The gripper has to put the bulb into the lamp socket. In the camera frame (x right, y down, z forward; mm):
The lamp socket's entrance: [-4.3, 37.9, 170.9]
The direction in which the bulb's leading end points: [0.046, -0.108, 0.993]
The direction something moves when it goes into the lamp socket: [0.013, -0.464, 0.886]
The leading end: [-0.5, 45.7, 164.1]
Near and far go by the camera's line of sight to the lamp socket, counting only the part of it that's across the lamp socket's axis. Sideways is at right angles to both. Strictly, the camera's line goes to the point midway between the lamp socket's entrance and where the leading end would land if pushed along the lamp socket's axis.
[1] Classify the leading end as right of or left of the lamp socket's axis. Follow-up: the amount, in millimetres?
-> right, 4.0 mm
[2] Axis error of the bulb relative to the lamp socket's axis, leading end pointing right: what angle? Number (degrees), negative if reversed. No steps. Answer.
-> 3
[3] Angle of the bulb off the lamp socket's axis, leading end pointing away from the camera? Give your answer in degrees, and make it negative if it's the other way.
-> 21
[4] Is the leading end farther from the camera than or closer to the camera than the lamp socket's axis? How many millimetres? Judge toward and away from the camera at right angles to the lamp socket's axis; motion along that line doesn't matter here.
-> farther, 3.6 mm
